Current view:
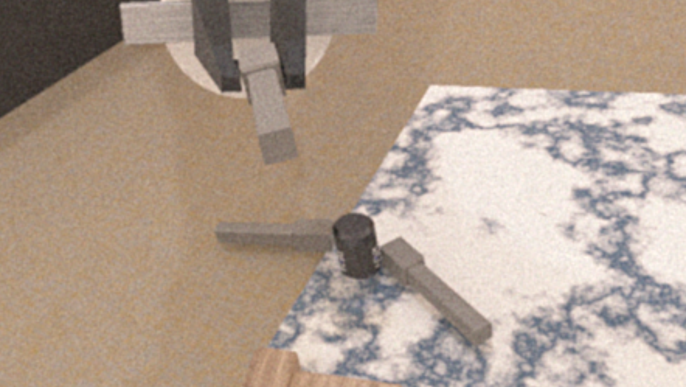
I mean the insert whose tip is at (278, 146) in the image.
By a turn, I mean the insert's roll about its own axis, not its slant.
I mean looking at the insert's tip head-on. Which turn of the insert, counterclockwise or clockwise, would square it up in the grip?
clockwise
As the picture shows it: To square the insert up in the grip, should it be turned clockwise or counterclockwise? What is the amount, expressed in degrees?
12° clockwise
